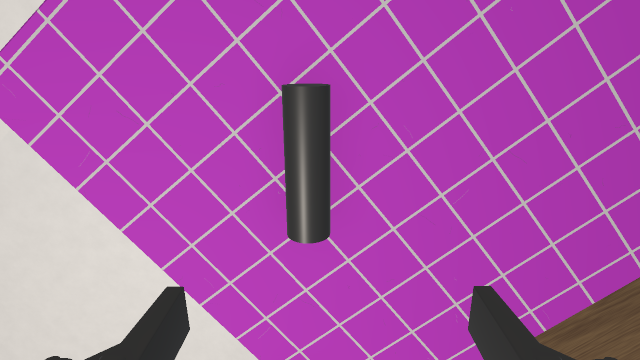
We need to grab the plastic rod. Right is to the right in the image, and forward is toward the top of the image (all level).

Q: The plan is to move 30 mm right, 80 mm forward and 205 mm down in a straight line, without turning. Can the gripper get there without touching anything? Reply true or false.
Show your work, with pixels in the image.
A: Path of the gripper's tip: [327, 308] to [363, 66]
Height above the table: 211 mm to 7 mm
After 190 mm, a finger hits the plastic rod at [292, 96].
Answer: false
